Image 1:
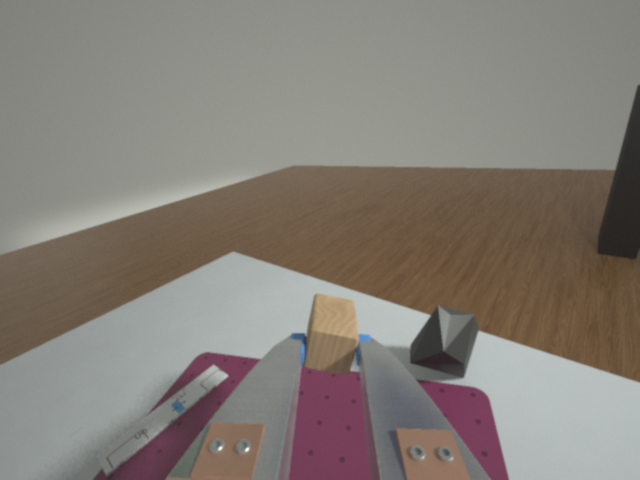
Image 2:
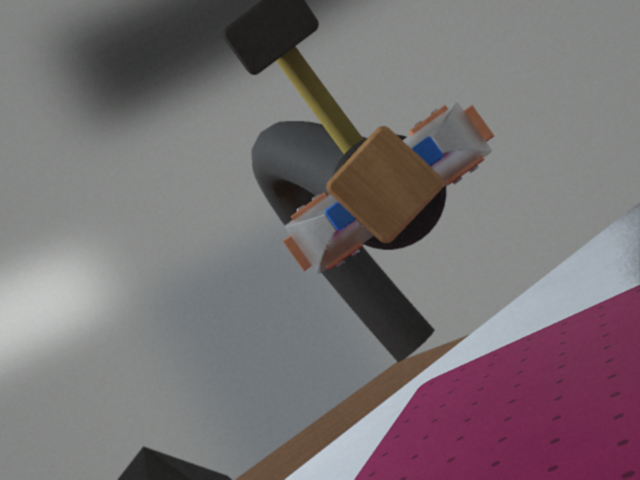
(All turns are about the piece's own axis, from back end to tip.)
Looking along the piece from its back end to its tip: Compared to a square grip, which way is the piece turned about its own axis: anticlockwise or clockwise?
Clockwise

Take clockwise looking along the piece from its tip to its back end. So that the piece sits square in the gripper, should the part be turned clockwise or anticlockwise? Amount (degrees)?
11 degrees clockwise

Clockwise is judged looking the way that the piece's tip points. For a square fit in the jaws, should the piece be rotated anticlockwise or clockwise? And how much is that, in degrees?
11 degrees anticlockwise
